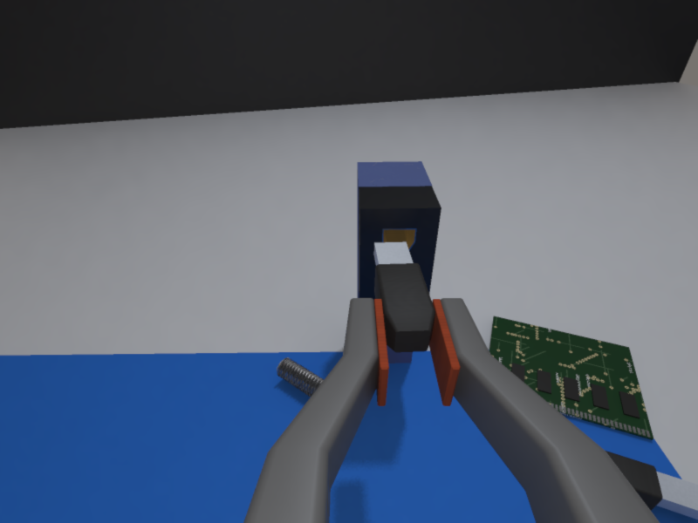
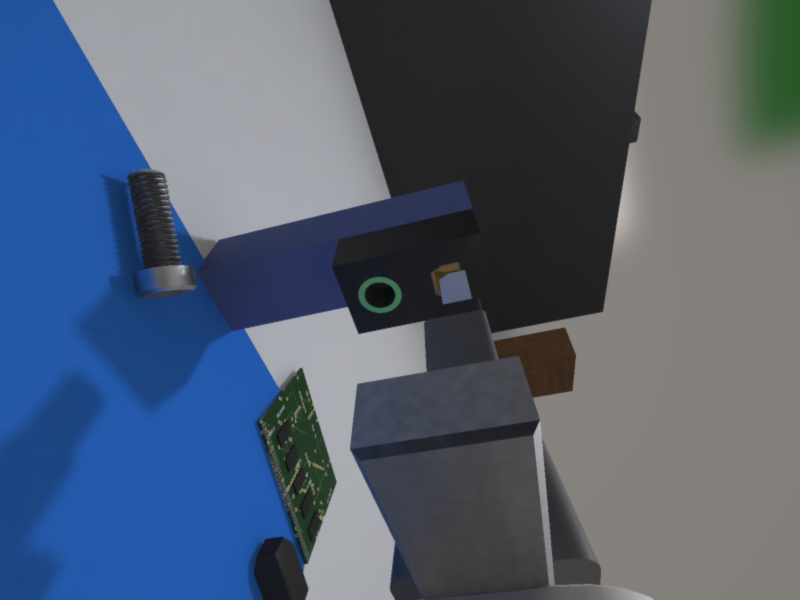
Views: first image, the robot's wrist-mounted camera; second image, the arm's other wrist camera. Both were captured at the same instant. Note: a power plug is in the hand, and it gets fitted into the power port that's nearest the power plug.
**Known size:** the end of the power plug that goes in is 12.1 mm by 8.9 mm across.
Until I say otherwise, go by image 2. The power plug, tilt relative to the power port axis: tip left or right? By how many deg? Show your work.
Tip at (454, 286)
10 mm back along its center line: (458, 305)
If it were straight, that would be at (457, 304)
The difference has a component of 0.4 px right
At about 3.16 px/mm, that's 0.4 / 3.16 = 0.1 mm
Its rear end leans asin(0.1 / 10) = 1° that way, so its tip points left
Answer: Left, 1°

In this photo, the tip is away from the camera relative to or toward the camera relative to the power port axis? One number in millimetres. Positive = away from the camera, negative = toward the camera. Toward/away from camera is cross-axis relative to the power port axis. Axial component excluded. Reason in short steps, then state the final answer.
Image 2: tip at (454, 286), power port at (447, 281)
Image 1: tip at (389, 251), power port at (398, 239)
Let g be the gap along the axis, d the offset away from image 2's camera, and s the offset to the right in image 2
s ≈ 1.9 mm
In image 2 it looks 2.4 mm out along the axis: 0.54 g + 0.84 d - 0.01 s = 2.4
In image 1 it looks -4.4 mm across the axis (right is positive): 0.96 d + 0.26 s = -4.4
Solving: g = 12.4 mm, d = -5.1 mm
Answer: -5.1

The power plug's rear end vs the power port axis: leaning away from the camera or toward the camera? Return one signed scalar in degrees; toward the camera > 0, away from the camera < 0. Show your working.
If it were straight, the power plug would be seen about 34° from end-on
It's seen about 36° from end-on
Its rear end leans 36 - 34 = 2° away from the camera, so its tip points toward the camera
Answer: -2
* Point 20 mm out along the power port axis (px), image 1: (404, 267)
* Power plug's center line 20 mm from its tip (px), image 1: (397, 283)
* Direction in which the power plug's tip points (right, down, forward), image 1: [-0.05, -0.56, 0.83]
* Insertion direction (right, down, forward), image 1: [0.00, -0.57, 0.82]
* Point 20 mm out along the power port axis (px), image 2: (453, 313)
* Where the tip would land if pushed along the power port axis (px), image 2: (450, 268)
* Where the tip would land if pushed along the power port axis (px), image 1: (386, 235)
